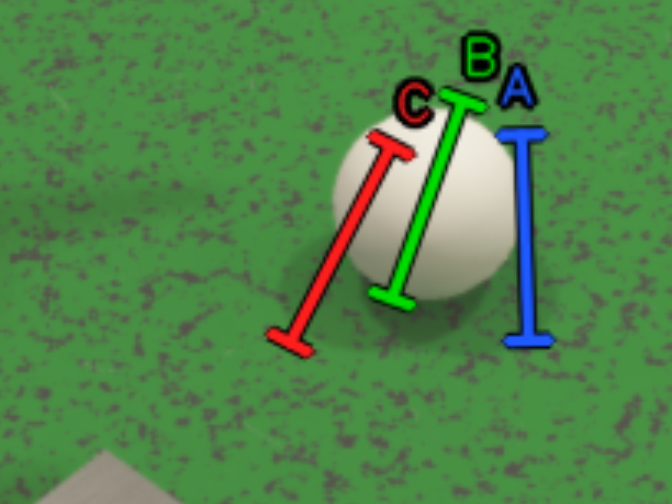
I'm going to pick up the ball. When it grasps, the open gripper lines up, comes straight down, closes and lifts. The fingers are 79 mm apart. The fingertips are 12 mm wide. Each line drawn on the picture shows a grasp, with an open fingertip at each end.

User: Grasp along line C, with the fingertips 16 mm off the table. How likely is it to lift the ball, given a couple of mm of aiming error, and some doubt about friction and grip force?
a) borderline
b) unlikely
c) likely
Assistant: b
